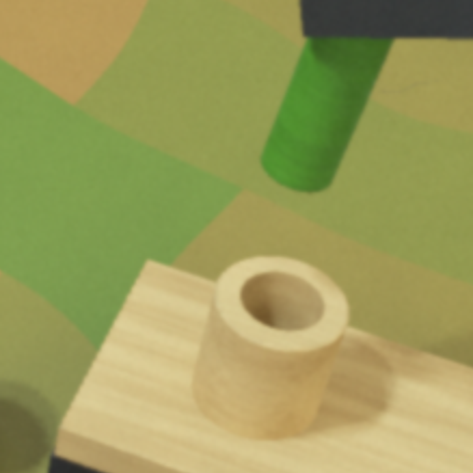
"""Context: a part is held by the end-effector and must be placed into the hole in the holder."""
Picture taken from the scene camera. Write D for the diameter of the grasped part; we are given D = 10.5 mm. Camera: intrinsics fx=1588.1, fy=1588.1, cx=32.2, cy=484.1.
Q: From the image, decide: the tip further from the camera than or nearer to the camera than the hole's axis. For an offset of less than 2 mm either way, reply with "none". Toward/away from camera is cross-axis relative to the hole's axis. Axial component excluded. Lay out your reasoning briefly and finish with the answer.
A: Tip at [295, 170], hole at [282, 300]
Gap along the axis ≈ 19.6 mm
Pushed straight in, it lands at [265, 276]
Its miss has a component of 19.2 px further from the camera
Scale that way ≈ 4.52 px/mm
Offset = 19.2 / 4.52 = 4.2 mm
Answer: Further
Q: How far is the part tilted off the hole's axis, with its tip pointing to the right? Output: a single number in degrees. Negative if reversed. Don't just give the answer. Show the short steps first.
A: Tip at [295, 170]
20 mm back along its center line: [347, 45]
If it were straight, that would be at [330, 47]
The difference has a component of 15.8 px to the right
At about 7.83 px/mm, that's 15.8 / 7.83 = 2.0 mm
Its tail end leans asin(2.0 / 20) = 6° that way, so its tip points to the left
Answer: -6
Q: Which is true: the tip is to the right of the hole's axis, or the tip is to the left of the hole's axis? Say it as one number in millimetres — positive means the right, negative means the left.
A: -3.3
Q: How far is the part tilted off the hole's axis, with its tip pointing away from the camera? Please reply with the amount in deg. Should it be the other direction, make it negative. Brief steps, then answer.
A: If it were straight, the part would be seen about 53° from end-on
It's seen about 58° from end-on
Its tail end leans 58 - 53 = 5° further from the camera, so its tip points nearer to the camera
Answer: -5
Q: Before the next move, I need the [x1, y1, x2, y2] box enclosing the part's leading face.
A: [261, 148, 330, 193]
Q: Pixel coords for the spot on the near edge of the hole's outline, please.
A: [274, 328]
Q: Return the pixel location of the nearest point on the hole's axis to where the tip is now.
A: [313, 195]
